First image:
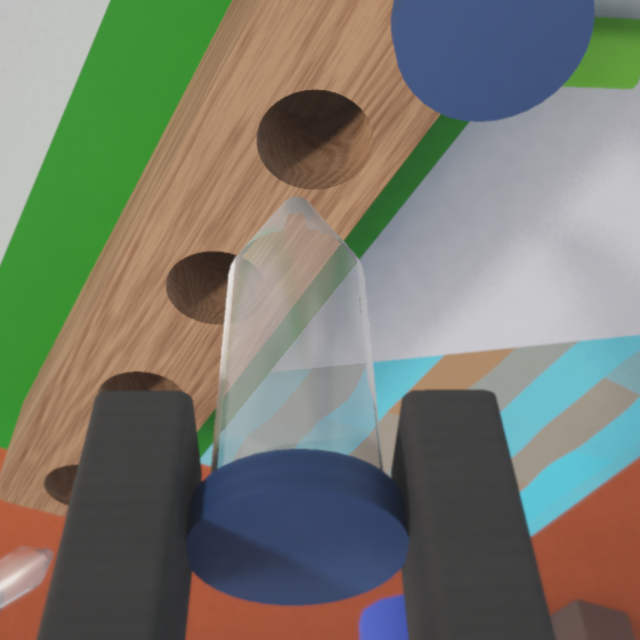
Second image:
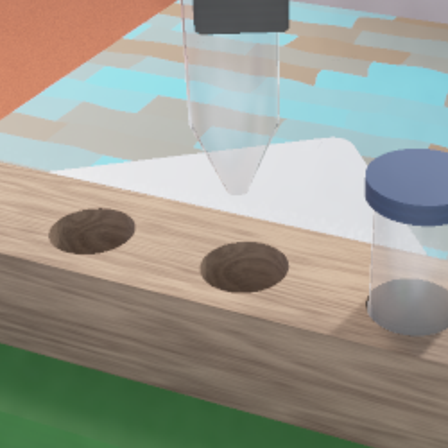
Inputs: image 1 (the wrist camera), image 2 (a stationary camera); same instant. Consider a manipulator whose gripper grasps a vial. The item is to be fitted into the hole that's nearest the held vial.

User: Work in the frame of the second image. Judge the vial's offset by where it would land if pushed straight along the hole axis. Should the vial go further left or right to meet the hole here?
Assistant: right
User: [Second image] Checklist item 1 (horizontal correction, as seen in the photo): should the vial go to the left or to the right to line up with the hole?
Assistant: Right
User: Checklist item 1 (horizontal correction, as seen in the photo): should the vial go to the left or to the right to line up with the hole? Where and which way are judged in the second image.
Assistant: Right
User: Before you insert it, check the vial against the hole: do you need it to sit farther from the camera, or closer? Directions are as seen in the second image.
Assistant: Closer
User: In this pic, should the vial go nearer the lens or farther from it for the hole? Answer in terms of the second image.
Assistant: Nearer
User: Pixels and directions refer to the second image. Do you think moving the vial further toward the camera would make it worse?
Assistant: No
